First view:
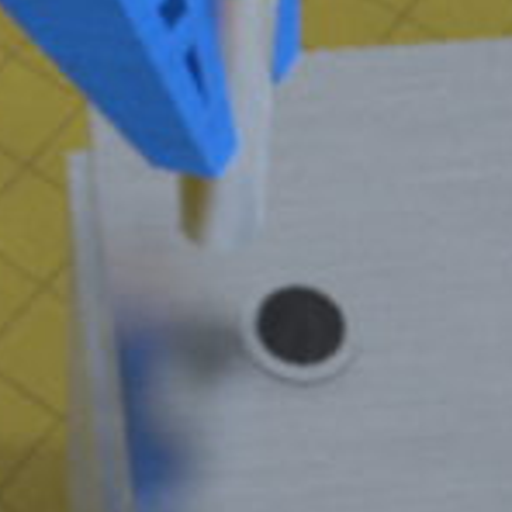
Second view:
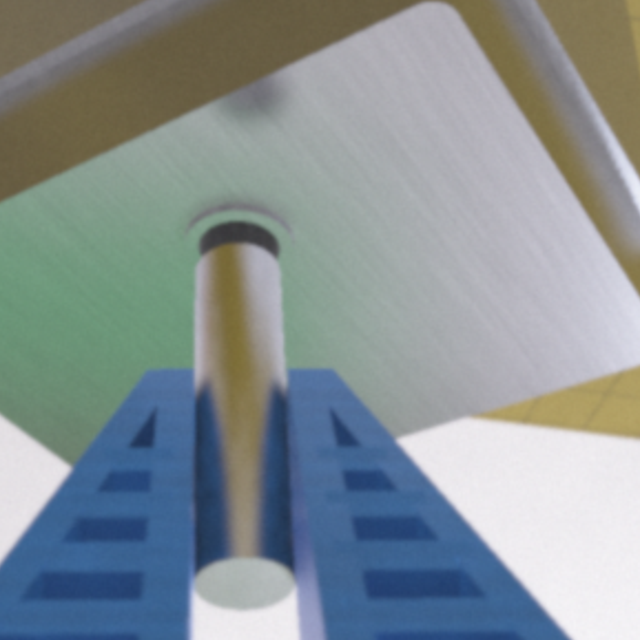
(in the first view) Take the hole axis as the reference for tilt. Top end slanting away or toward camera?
away

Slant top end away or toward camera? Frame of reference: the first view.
toward

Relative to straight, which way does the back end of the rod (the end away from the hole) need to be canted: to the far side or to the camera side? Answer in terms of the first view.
Camera side

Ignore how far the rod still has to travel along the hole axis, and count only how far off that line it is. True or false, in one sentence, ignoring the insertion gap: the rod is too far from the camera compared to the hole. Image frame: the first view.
True, it is too far from the camera.

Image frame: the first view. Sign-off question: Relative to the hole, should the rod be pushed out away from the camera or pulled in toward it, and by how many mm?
In toward the camera, 4 mm

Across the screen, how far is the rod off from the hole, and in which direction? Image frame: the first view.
10 mm to the left

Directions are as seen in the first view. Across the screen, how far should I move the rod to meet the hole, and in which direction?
10 mm to the right

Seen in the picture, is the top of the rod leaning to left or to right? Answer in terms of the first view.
left
